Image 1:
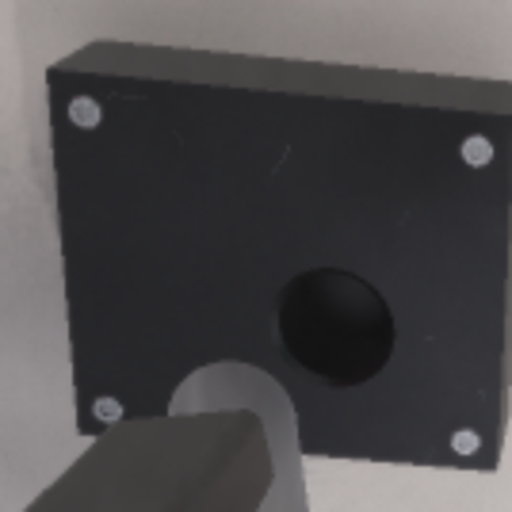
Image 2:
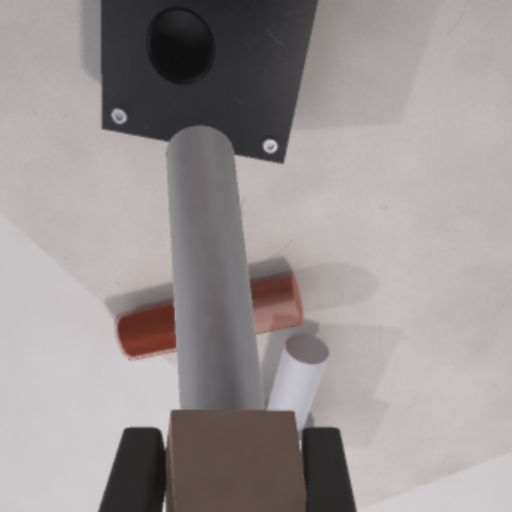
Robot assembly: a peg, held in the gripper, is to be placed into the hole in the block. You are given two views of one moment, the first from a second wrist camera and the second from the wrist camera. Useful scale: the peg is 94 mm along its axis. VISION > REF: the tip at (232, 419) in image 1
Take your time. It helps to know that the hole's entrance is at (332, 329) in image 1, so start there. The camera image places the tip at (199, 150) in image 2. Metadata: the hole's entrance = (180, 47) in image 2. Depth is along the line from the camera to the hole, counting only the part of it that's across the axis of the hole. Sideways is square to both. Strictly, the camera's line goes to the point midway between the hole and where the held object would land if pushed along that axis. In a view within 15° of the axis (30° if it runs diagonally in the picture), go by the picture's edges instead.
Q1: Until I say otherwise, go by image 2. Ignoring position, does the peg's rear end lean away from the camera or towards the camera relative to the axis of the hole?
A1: away
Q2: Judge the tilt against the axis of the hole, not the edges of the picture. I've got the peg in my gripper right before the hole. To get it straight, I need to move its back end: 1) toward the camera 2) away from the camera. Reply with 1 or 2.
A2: 1
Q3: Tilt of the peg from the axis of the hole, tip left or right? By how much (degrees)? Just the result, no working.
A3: 10° left
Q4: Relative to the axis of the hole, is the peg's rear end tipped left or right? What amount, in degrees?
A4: 10° right
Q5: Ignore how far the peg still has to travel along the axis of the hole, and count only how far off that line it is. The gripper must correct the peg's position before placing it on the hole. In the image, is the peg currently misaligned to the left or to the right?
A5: To the right
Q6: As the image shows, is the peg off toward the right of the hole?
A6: Yes
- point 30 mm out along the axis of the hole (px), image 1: (295, 398)
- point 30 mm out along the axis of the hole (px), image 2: (169, 89)
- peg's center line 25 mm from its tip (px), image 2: (207, 234)
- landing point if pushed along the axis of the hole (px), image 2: (215, 51)
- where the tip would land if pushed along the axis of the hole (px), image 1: (325, 267)
